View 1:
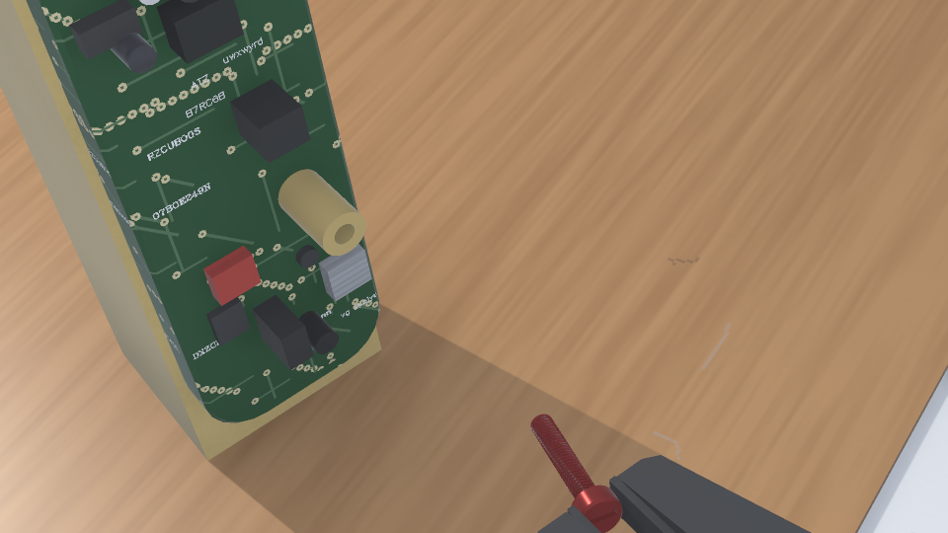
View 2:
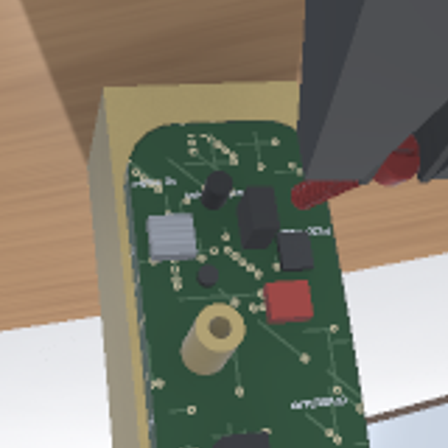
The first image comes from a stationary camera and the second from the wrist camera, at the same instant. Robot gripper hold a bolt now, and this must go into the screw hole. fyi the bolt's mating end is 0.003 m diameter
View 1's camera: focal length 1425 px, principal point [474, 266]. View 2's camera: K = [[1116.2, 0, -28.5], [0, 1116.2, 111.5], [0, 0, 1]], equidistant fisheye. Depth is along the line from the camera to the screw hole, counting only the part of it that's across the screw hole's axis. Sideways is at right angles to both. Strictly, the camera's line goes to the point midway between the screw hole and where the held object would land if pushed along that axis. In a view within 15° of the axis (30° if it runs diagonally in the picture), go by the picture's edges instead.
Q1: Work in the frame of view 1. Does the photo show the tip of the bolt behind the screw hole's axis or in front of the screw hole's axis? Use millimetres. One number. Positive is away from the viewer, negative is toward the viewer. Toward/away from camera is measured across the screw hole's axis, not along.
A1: 0

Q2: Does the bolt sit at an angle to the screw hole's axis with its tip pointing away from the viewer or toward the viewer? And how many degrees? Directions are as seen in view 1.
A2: away, 16.6°
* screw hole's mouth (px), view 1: [344, 234]
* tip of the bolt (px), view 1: [540, 422]
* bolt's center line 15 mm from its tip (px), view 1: [588, 498]
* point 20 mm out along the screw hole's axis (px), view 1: [424, 311]
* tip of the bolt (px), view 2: [301, 197]
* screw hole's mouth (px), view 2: [220, 327]
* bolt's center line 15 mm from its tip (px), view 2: [378, 161]
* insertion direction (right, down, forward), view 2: [0.00, 0.49, 0.87]
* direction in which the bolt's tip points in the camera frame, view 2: [-0.27, 0.30, 0.92]
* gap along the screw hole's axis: 45 mm
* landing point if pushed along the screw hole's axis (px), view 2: [220, 327]
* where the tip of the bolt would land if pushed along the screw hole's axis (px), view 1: [344, 234]

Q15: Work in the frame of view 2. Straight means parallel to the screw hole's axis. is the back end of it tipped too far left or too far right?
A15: right

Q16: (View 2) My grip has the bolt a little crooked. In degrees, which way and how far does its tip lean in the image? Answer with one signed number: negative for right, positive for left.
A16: 15.6°
